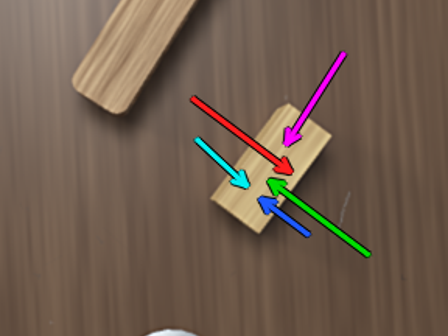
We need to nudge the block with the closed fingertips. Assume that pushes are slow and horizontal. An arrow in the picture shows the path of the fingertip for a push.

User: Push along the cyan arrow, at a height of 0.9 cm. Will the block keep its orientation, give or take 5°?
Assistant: No
